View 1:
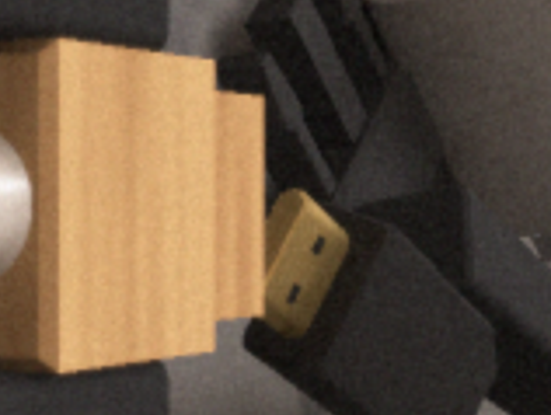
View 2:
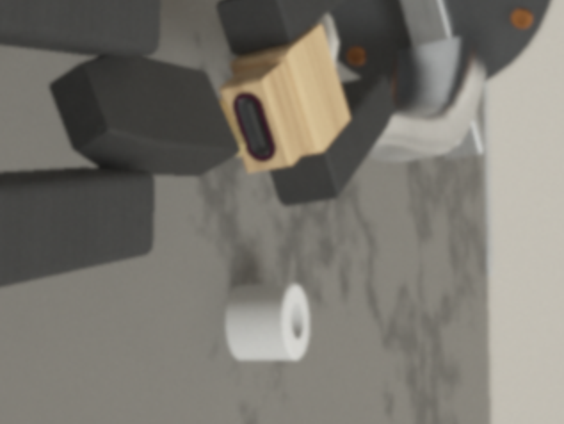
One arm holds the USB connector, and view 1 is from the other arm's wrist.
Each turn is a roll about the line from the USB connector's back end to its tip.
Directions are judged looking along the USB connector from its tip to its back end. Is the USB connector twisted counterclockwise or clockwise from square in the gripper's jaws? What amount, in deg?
Clockwise, 30°
